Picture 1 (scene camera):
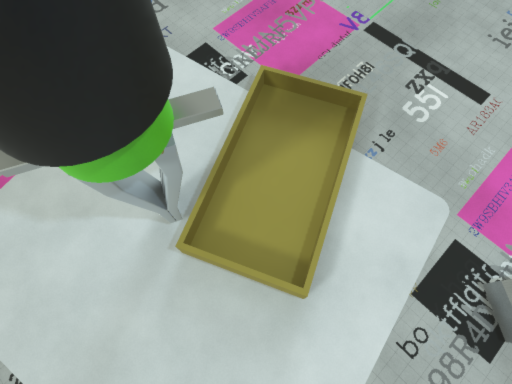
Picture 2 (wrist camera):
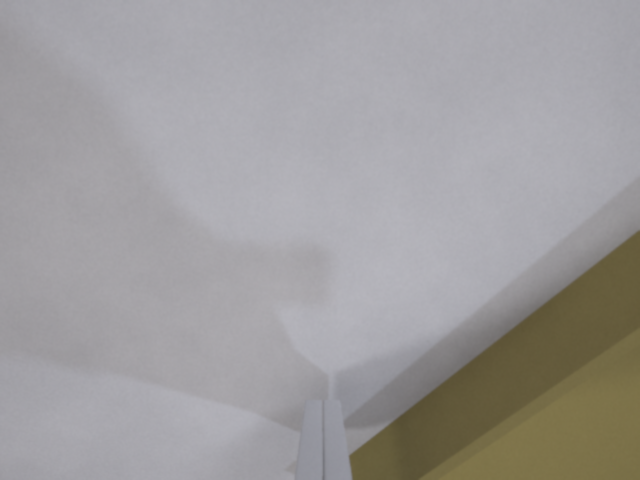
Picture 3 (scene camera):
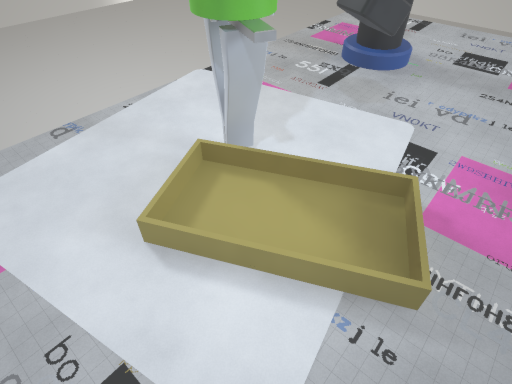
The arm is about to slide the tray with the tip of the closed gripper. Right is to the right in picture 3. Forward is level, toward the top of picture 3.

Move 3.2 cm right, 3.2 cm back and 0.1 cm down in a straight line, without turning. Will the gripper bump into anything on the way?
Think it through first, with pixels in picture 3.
Path of the gripper's tip: (238, 145) to (277, 169)
Height above the table: 0.7 cm to 0.6 cm
After 1.6 cm, a finger hits the tray at (241, 146).
Answer: Yes
